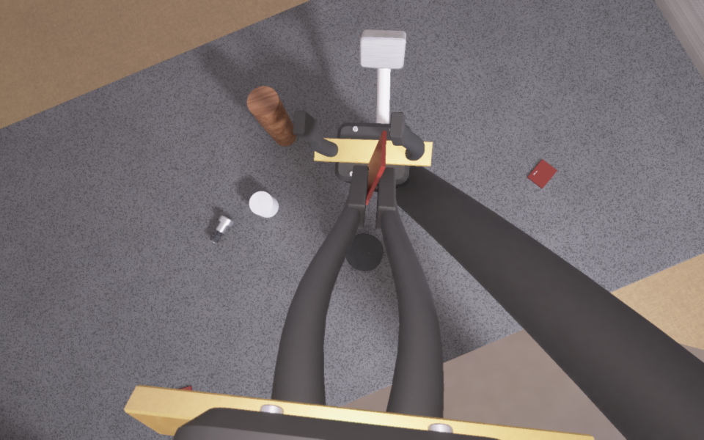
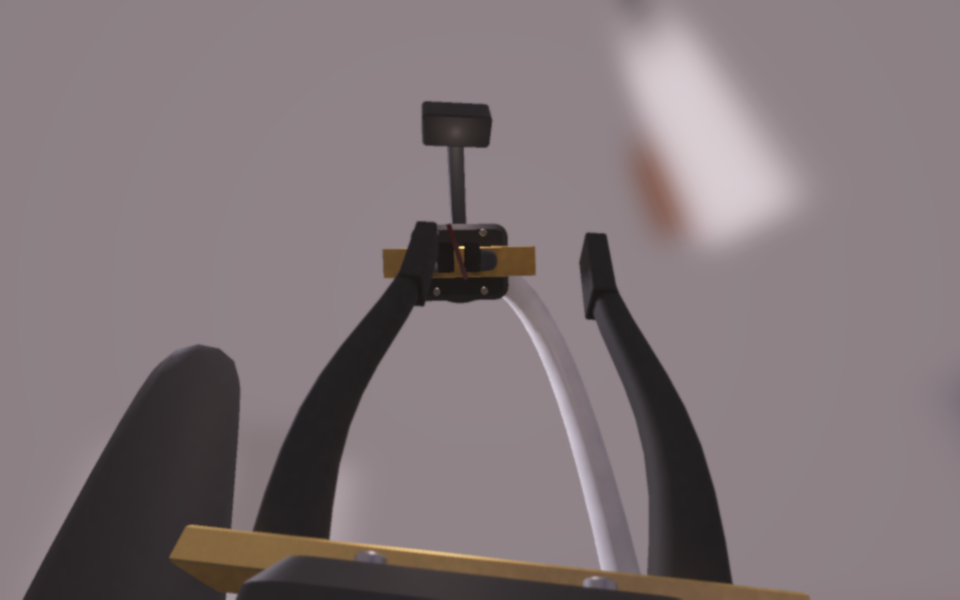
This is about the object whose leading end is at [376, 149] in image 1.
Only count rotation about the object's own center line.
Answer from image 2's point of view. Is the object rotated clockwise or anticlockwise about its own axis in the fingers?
anticlockwise
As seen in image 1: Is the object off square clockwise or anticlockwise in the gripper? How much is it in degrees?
clockwise, 16.9°
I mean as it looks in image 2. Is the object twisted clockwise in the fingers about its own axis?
no
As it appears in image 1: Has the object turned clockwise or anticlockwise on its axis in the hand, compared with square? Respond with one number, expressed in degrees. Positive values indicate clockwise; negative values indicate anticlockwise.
16.9
